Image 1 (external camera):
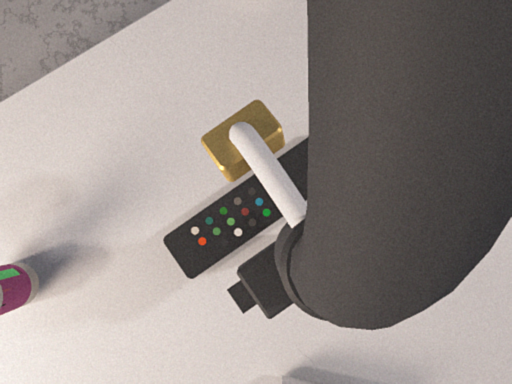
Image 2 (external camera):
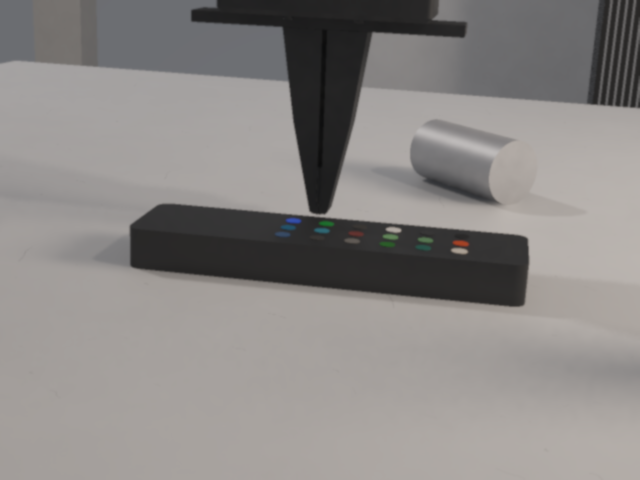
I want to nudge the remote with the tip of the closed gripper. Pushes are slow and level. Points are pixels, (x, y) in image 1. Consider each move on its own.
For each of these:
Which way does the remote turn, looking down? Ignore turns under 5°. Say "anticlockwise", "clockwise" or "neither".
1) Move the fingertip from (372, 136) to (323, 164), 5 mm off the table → neither
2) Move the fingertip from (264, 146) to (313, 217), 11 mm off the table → clockwise
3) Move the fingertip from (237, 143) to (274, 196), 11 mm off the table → clockwise
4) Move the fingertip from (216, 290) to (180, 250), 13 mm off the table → clockwise
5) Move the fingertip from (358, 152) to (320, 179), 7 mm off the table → neither
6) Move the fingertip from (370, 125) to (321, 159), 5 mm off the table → neither
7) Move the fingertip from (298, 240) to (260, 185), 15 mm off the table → anticlockwise
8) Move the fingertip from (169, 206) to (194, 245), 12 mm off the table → anticlockwise
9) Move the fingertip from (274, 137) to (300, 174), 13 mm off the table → clockwise
